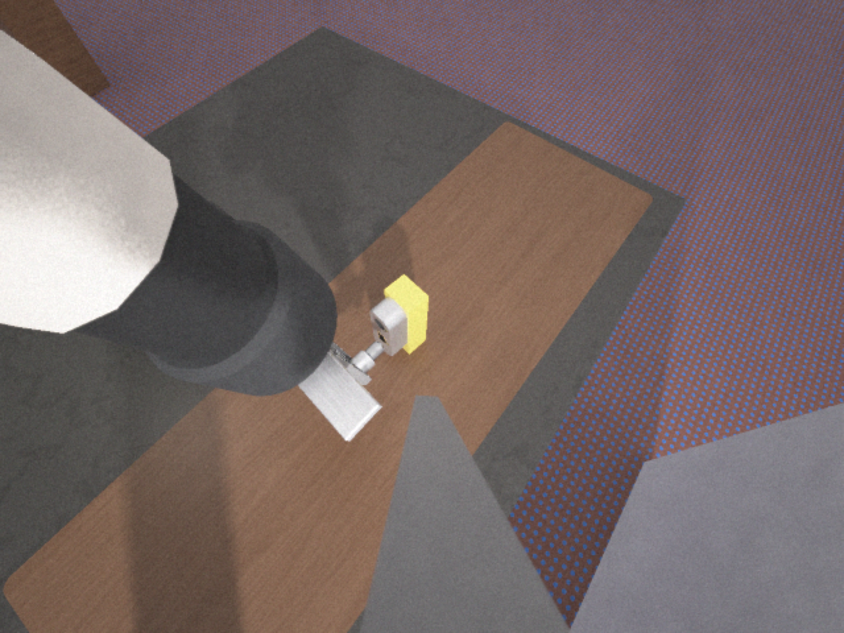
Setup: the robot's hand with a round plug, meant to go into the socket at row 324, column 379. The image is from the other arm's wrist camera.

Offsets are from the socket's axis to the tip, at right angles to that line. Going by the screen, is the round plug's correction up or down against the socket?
The correction is up on the screen.

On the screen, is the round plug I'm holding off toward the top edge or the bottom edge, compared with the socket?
bottom

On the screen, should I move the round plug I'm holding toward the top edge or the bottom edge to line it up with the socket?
top
